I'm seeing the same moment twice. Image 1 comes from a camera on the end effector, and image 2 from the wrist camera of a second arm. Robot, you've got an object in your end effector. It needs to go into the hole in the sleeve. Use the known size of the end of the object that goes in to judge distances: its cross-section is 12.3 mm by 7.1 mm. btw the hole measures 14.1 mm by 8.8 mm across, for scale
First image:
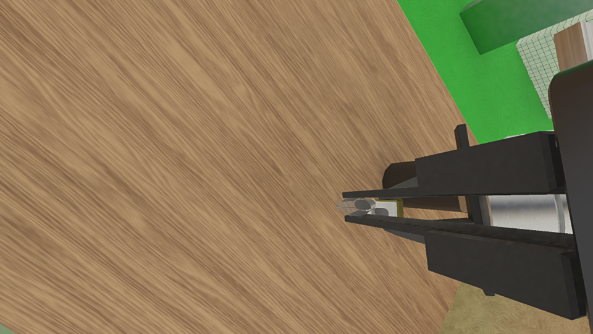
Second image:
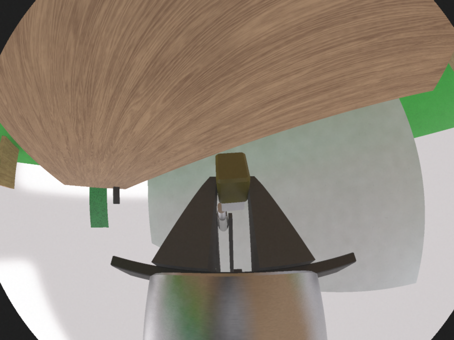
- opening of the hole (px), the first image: [379, 213]
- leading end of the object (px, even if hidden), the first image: [368, 203]
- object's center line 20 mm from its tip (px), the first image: [360, 205]
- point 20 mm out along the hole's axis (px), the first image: [373, 215]
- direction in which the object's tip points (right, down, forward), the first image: [0.51, 0.05, 0.86]
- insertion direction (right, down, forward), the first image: [0.51, 0.05, 0.86]
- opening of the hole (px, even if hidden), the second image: [231, 198]
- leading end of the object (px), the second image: [221, 207]
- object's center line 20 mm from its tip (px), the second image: [222, 217]
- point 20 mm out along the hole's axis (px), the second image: [231, 210]
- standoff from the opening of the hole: 19 mm
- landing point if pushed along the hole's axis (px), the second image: [220, 196]
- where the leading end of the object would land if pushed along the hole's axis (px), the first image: [375, 201]

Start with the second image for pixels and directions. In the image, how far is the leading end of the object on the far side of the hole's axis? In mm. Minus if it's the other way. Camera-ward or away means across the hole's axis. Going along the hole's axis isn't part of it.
+3

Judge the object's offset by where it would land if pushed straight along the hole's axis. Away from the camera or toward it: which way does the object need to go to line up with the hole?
toward

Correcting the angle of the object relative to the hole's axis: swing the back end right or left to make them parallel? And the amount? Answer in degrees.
0°

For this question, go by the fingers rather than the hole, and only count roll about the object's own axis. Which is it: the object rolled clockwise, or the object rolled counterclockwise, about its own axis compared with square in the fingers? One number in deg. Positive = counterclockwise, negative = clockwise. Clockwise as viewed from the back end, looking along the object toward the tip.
-4

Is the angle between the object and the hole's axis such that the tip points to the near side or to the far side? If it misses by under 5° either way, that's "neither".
neither
